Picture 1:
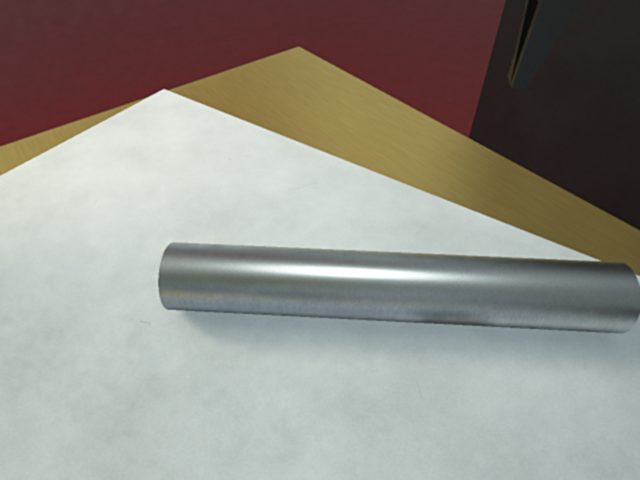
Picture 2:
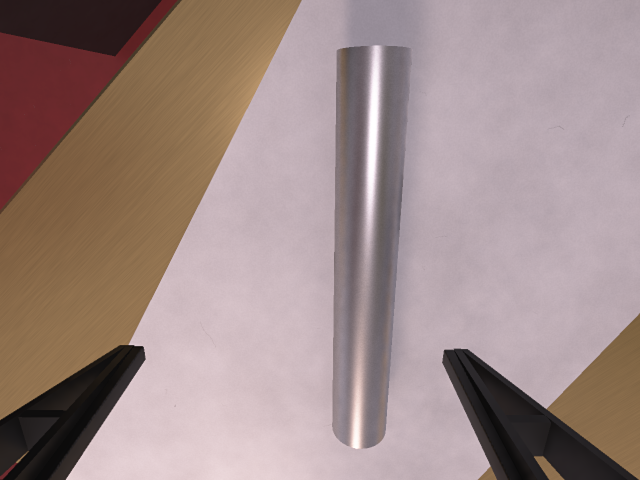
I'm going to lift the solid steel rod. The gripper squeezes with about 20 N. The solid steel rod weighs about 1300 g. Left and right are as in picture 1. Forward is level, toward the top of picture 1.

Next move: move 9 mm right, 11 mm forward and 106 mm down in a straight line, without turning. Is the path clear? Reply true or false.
false
